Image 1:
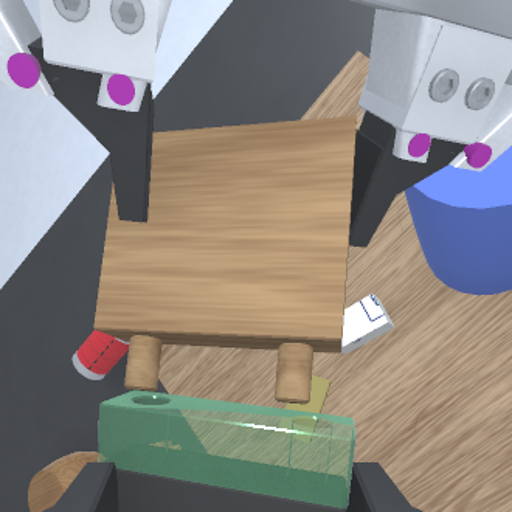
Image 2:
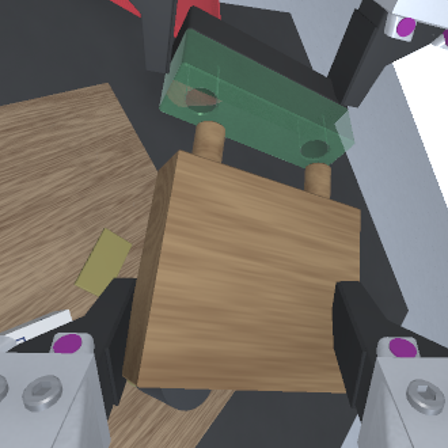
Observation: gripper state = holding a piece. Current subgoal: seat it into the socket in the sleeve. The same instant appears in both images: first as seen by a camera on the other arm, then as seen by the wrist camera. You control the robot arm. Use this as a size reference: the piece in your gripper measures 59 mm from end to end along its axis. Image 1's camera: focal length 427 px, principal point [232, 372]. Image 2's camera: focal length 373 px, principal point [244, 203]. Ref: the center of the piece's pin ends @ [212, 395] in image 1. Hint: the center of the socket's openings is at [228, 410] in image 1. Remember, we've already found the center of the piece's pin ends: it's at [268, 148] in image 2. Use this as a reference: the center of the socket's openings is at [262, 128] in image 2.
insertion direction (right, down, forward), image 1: [-0.07, 0.98, 0.16]
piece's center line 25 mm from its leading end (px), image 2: [260, 236]
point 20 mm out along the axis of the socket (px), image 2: [263, 190]
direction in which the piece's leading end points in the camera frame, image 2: [0.10, -0.94, 0.32]
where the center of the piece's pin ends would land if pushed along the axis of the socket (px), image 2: [268, 144]
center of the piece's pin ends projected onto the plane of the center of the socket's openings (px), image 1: [212, 403]
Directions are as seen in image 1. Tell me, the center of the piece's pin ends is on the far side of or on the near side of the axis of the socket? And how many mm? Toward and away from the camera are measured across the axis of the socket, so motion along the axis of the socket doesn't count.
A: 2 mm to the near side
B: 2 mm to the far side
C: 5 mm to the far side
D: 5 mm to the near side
C
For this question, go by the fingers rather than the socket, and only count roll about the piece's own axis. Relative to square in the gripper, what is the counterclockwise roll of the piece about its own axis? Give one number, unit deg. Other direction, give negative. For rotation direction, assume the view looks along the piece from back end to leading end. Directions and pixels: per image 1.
-29
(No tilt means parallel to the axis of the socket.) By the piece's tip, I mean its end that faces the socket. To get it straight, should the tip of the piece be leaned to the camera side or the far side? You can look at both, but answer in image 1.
Lean it 15° to the far side.
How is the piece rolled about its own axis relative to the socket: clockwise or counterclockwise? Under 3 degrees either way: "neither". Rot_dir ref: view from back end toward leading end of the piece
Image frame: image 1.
neither
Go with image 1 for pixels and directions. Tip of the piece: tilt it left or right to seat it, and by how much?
Right by 2°
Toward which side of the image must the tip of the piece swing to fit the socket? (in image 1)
Right
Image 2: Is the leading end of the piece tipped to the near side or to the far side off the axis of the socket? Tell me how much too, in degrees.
14 degrees to the near side
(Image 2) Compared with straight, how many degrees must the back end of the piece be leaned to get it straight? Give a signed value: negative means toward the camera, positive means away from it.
-14°
